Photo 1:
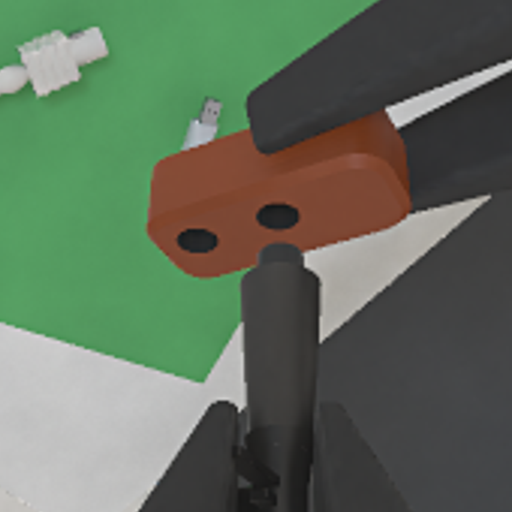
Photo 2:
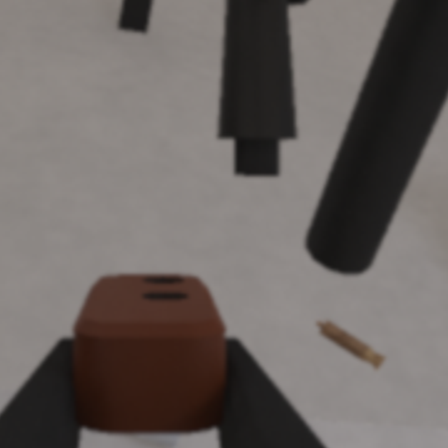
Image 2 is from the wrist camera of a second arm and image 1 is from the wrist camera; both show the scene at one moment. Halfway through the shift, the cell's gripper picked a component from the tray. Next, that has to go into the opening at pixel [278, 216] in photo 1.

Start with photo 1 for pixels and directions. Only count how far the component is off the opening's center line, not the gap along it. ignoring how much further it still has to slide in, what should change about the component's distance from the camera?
make it farther
